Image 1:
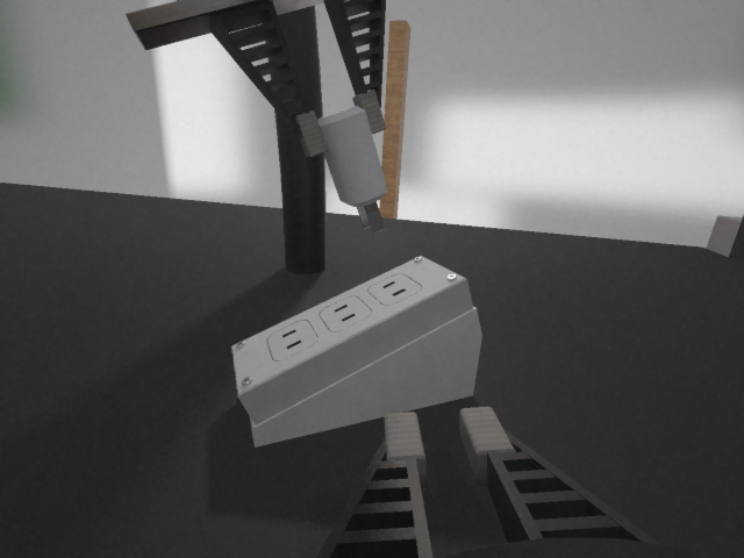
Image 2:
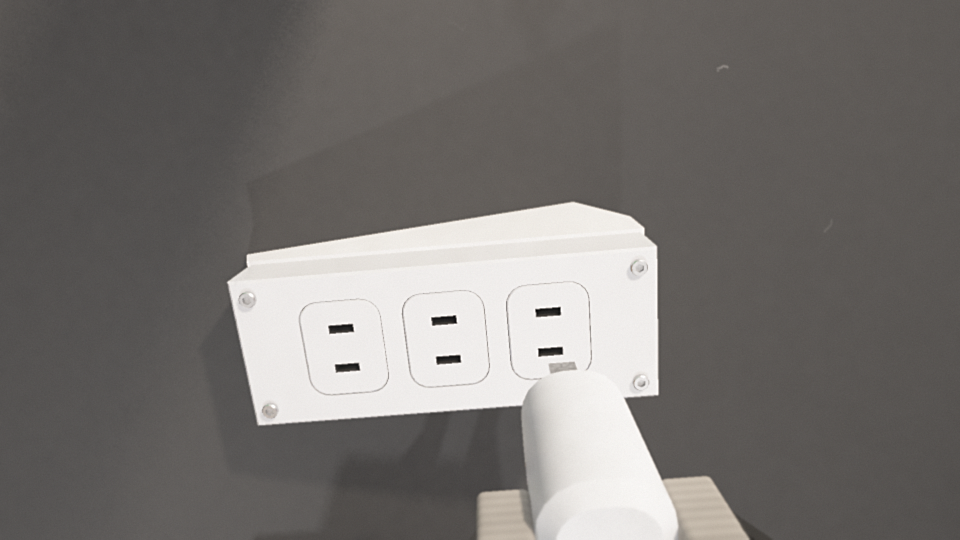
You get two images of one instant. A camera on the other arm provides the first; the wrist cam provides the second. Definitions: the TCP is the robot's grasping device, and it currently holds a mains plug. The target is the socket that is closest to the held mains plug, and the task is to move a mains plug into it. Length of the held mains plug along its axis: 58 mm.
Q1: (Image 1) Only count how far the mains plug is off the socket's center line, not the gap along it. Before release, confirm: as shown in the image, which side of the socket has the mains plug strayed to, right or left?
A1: Left
